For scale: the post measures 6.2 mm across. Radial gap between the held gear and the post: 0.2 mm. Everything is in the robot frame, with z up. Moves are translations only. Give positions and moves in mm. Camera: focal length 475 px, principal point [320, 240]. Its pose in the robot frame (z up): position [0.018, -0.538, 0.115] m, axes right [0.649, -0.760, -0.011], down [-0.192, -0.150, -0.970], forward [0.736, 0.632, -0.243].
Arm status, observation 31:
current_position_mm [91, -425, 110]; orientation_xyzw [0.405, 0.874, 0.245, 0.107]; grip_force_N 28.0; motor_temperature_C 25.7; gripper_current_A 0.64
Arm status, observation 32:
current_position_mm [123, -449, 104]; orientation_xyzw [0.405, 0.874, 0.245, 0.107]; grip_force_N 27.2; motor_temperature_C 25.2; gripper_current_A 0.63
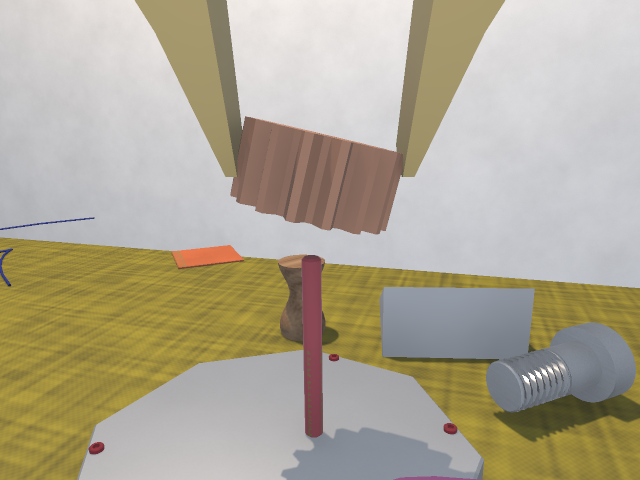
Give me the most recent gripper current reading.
0.63 A
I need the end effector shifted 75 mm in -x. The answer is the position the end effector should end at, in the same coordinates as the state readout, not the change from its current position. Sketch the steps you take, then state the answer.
Now at [123, -449, 104]
Move by [-75, 0, 0]
x: 123 - 75 = 48
y: -449 + 0 = -449
z: 104 + 0 = 104
Answer: [48, -449, 104]
